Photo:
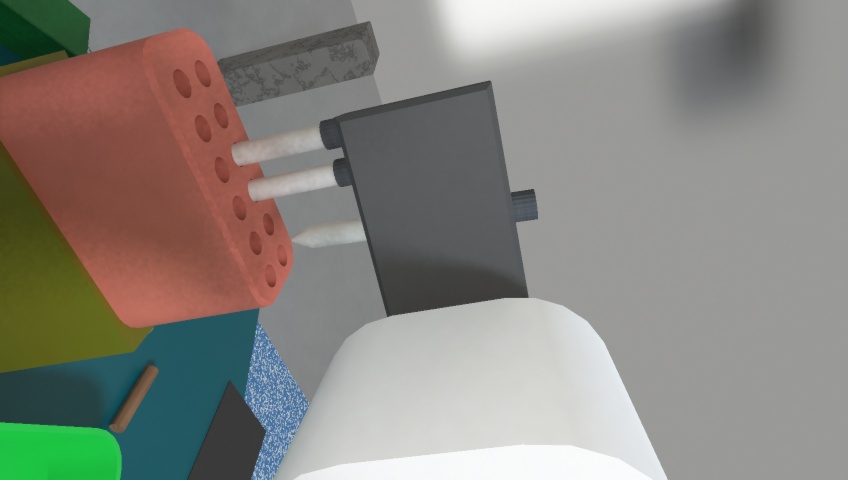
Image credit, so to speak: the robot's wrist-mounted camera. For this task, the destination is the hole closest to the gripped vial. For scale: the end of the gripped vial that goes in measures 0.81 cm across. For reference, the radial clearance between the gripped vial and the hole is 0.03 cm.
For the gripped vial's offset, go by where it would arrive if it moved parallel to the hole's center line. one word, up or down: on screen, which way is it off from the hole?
down

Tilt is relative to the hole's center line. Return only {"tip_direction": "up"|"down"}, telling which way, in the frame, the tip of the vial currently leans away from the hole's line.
{"tip_direction": "up"}

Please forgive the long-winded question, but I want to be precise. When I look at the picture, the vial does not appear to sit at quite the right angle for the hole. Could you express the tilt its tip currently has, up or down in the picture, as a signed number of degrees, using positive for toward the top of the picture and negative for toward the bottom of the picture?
+2°
